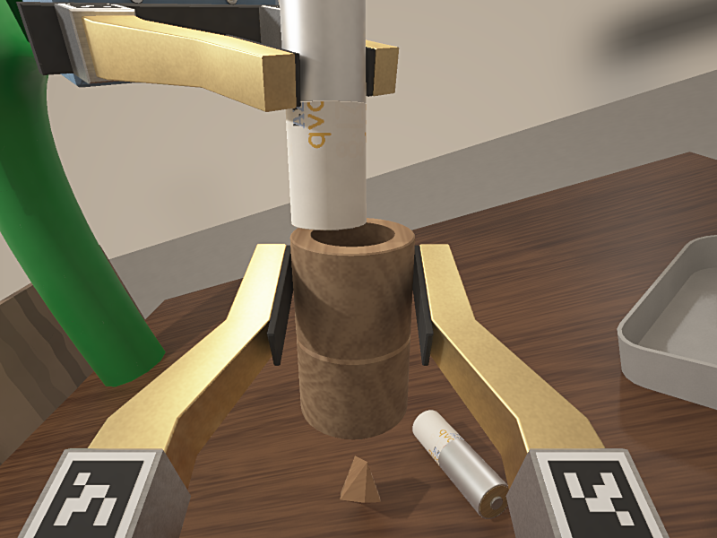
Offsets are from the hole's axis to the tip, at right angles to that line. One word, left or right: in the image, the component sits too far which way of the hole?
left
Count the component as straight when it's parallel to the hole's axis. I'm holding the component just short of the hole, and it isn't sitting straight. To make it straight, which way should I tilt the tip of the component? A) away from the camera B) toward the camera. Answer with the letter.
A
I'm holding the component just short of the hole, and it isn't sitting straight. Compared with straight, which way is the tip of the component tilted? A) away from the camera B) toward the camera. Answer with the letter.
B
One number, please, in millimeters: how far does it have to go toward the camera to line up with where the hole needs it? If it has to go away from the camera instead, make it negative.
+2.0 mm
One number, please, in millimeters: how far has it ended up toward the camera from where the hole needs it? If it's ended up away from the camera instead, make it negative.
-2.0 mm
